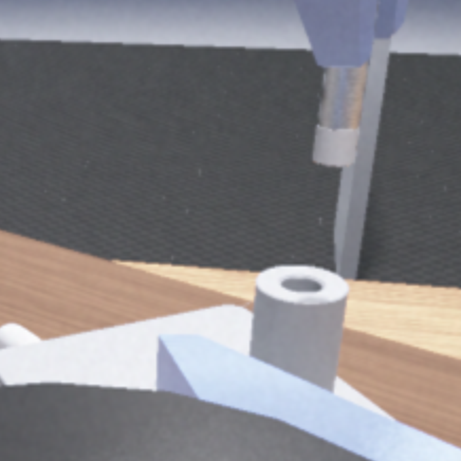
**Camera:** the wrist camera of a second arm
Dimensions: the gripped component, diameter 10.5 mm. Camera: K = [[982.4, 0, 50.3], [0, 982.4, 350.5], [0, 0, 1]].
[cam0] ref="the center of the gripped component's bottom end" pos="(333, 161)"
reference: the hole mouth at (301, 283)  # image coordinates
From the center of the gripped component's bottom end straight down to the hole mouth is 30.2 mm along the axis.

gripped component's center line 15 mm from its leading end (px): (341, 103)
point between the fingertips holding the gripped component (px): (361, 49)
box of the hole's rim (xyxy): [280, 275, 323, 292]
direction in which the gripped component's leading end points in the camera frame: [-0.02, 0.90, 0.43]
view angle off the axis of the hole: 66 deg
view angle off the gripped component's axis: 76 deg
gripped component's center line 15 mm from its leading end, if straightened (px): (340, 103)
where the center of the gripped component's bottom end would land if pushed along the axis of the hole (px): (319, 269)

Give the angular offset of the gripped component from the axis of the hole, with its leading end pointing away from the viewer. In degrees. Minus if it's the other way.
-3

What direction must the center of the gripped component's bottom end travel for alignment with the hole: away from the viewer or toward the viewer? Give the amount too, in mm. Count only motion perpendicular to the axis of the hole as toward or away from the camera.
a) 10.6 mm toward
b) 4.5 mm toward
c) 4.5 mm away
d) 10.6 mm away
a

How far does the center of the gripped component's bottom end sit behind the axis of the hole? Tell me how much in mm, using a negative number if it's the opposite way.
10.6
